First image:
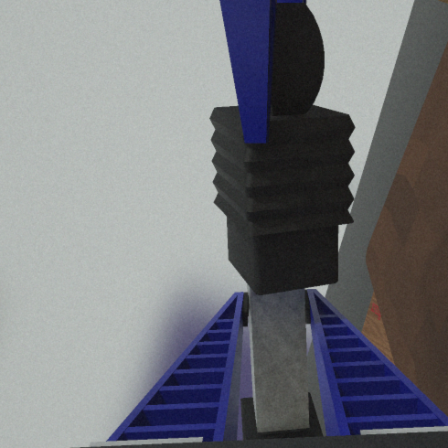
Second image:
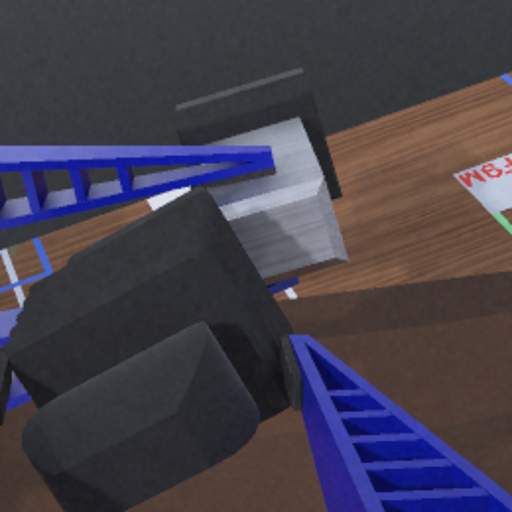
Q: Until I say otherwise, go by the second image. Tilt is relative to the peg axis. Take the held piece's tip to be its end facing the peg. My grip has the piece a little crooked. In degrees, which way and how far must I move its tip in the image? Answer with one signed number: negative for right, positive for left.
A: 3.0°
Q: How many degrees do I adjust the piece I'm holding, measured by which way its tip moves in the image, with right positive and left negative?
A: -3.0°
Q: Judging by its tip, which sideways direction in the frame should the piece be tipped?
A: Left
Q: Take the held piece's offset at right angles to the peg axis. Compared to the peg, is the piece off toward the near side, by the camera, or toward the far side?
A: Toward the far side, 4.1 mm.
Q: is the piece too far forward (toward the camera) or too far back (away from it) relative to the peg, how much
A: too far back, 4.1 mm
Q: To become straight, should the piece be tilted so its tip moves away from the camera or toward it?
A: It should be tilted so its tip moves away from the camera.
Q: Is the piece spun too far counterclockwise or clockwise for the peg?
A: Counterclockwise
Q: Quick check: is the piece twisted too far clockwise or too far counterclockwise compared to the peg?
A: counterclockwise
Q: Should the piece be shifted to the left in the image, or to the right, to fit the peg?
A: It should be shifted to the right.
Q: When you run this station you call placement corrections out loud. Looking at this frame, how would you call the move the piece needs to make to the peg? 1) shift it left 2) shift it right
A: 2
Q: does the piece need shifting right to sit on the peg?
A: yes
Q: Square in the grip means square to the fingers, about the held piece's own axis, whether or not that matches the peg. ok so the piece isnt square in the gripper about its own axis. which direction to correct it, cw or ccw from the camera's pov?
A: cw
